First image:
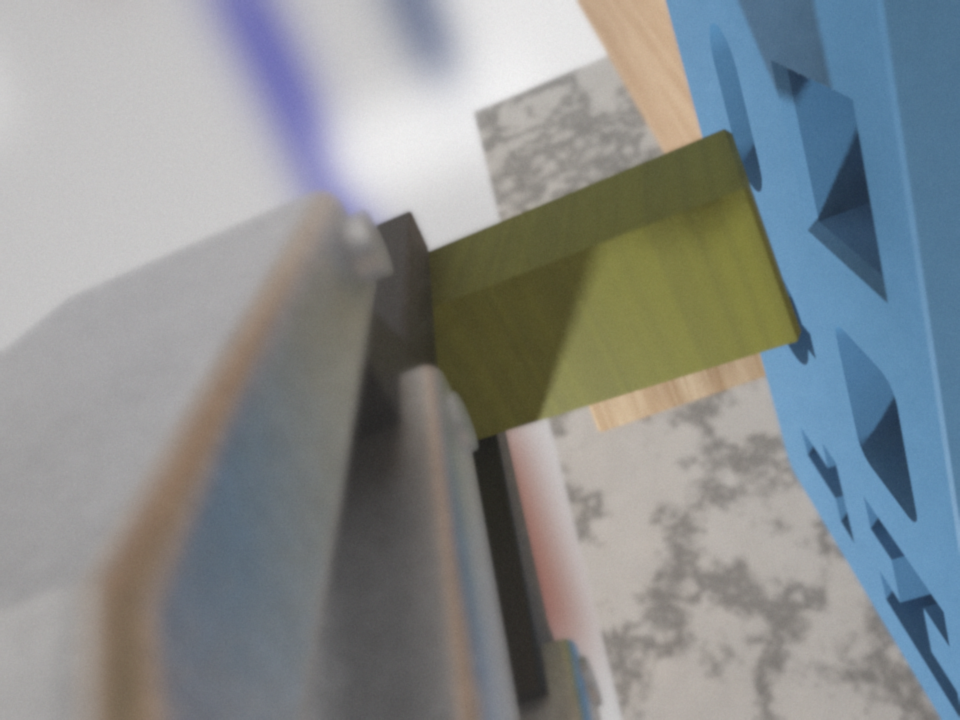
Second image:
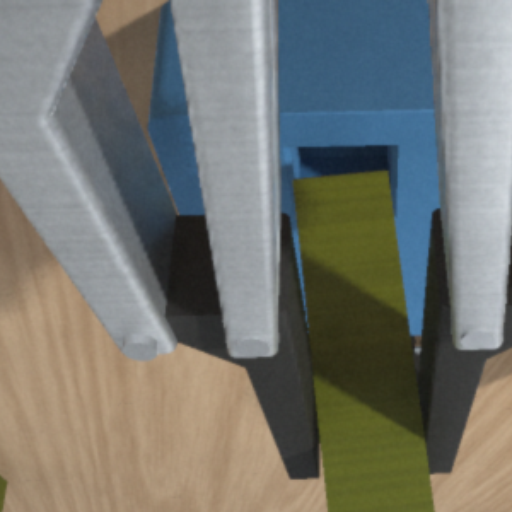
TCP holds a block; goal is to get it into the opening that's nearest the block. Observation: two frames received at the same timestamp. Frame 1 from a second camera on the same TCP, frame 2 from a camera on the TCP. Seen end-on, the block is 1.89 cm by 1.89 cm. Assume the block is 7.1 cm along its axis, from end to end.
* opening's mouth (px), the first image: [826, 175]
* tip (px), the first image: [765, 228]
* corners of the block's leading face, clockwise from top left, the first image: [732, 133], [776, 259], [801, 331], [751, 189]
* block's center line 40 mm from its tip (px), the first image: [455, 340]
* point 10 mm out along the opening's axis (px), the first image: [744, 206]
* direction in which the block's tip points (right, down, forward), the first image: [0.88, -0.31, -0.36]
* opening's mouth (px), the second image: [343, 185]
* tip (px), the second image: [341, 196]
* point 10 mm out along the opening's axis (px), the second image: [344, 221]
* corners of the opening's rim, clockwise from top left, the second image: [289, 151], [392, 149], [390, 215], [299, 217]
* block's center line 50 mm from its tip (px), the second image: [369, 428]
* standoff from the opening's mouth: 10.1 mm
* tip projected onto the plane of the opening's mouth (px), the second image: [340, 159]
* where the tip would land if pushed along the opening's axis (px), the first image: [855, 195]
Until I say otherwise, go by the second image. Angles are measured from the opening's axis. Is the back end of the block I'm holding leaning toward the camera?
No.
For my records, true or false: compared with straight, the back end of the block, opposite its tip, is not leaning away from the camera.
False
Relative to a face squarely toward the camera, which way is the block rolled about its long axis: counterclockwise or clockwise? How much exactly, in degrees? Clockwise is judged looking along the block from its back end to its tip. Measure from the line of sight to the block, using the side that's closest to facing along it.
clockwise, 2 deg
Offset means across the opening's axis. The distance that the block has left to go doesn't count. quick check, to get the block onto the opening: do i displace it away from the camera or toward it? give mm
away from the camera, 8.3 mm
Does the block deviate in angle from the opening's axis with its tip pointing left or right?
left
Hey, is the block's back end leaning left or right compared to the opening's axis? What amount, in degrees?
right, 5 deg
